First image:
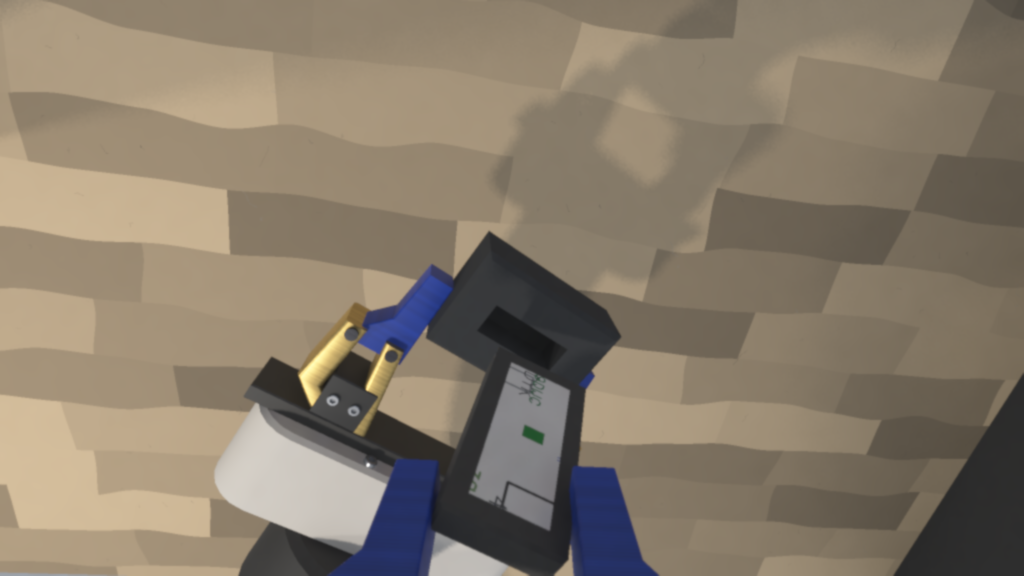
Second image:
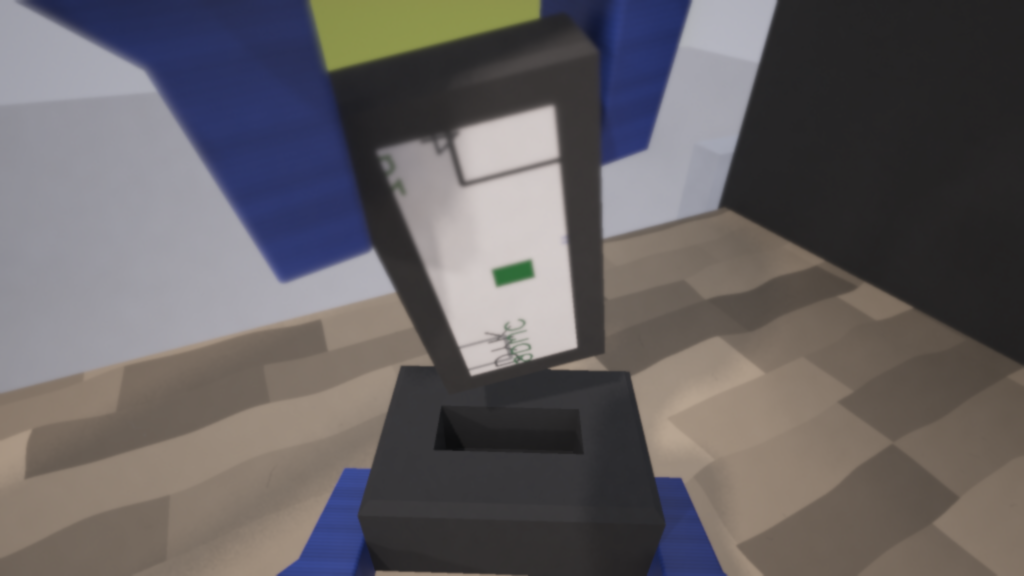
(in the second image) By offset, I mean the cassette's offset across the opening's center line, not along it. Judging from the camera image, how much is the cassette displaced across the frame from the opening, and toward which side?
2.0 mm toward the right

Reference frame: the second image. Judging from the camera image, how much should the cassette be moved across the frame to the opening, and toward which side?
2.0 mm toward the left

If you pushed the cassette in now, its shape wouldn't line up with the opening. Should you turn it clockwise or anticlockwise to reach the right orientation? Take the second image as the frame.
Turn it clockwise.

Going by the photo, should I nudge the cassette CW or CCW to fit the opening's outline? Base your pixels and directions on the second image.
Nudge it 12° CW.

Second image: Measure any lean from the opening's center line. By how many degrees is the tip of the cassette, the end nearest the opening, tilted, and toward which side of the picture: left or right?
9° to the right

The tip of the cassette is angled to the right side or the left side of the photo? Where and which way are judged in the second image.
It is angled to the right side.

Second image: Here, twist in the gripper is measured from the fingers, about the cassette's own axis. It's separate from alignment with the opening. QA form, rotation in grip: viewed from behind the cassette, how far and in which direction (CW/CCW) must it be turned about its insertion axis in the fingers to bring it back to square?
22° CCW

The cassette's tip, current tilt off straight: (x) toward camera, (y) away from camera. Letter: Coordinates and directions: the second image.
y
